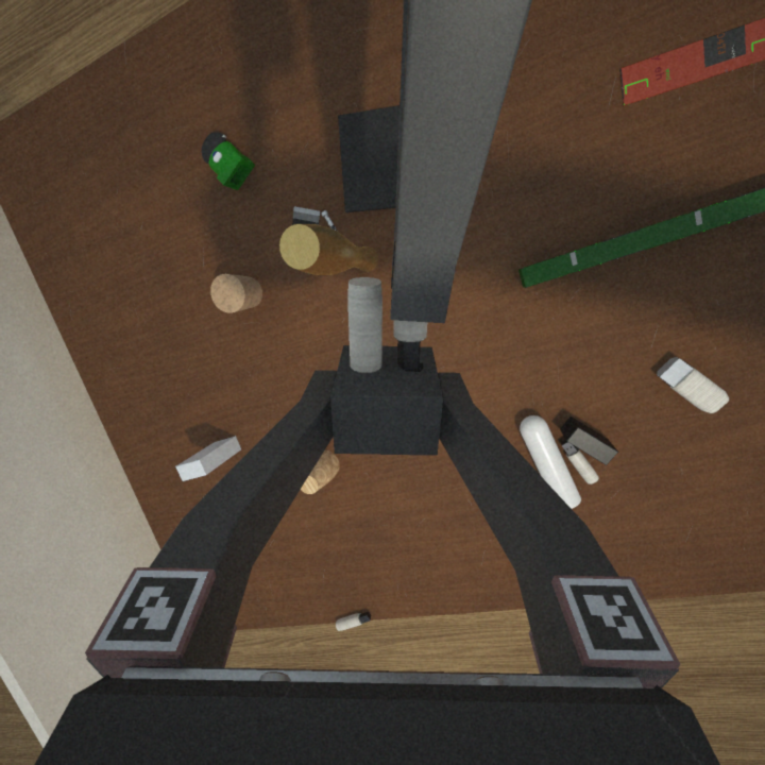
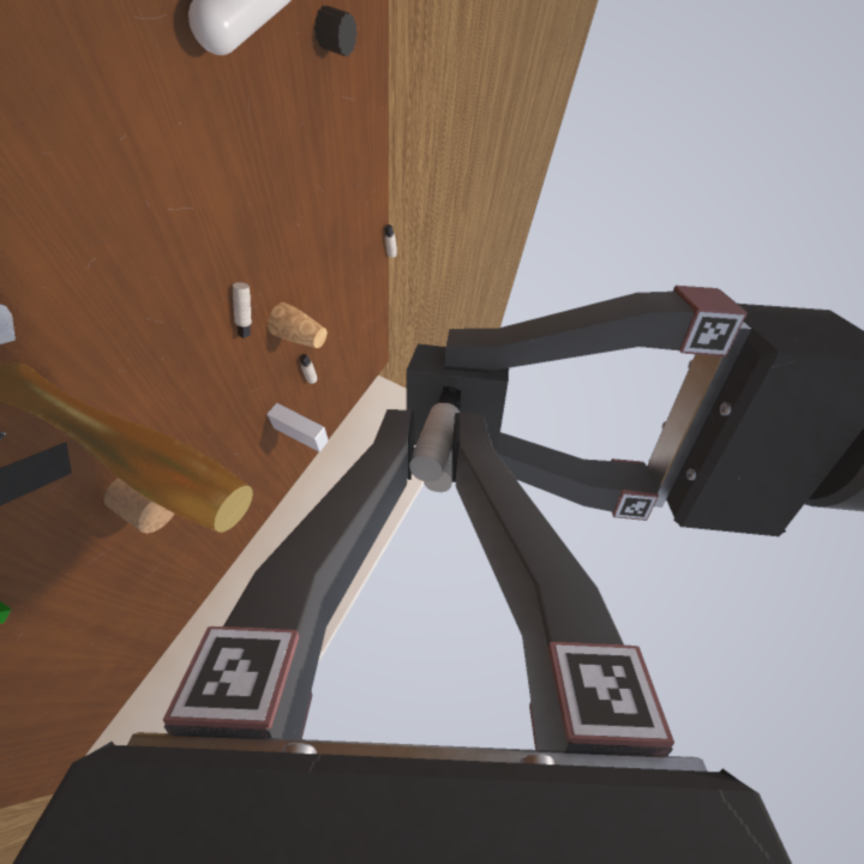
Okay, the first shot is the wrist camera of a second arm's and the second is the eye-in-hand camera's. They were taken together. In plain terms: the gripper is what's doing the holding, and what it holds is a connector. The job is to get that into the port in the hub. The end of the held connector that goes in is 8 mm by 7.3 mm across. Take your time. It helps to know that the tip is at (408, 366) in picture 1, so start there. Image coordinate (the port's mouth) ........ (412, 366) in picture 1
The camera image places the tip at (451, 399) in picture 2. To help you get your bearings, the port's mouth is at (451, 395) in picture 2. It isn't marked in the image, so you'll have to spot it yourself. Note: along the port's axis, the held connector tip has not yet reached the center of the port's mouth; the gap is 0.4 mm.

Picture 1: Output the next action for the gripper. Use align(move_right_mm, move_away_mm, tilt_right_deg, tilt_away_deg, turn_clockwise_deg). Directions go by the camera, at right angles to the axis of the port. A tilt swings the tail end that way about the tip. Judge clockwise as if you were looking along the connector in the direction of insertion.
align(1.6, 0.2, 0, -4, 8)
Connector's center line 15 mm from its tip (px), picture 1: (410, 329)
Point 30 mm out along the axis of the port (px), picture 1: (416, 291)
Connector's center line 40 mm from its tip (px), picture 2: (429, 460)
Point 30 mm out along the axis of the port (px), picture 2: (440, 439)
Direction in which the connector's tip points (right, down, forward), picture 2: [0.22, -0.59, 0.78]
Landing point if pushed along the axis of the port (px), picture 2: (451, 398)
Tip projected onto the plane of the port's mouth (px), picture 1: (408, 367)
